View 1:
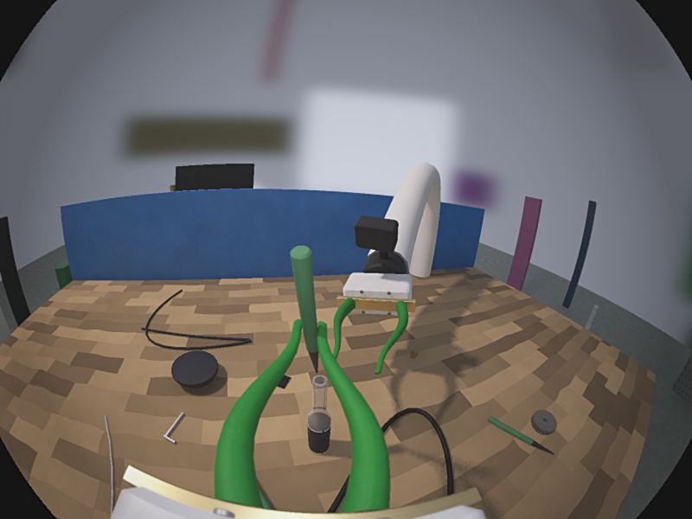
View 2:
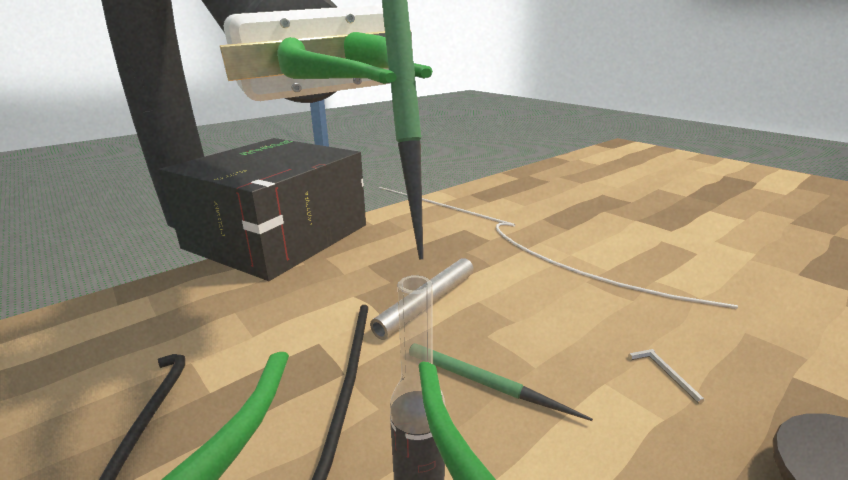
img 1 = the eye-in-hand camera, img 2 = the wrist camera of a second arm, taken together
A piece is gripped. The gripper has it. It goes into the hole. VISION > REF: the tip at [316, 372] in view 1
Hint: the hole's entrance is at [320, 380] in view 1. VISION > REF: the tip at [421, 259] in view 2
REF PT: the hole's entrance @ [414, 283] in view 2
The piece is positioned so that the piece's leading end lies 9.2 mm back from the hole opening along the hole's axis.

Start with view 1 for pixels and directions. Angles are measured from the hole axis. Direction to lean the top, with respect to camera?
Away from the camera.
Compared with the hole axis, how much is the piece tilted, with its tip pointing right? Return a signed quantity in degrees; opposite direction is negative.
3.9
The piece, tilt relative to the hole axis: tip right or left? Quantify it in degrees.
right, 3.9°
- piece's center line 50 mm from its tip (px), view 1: [311, 340]
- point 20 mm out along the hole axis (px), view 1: [320, 362]
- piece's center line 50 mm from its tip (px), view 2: [406, 115]
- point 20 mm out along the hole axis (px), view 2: [413, 233]
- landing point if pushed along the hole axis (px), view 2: [421, 281]
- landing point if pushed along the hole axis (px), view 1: [316, 380]
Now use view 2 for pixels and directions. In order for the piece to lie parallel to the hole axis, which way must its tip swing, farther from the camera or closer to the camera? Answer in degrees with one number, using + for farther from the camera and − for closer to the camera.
21.2
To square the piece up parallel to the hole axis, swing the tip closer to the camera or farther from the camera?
farther
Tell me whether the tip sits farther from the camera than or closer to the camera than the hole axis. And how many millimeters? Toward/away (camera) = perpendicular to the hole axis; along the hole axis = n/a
farther, 1.2 mm
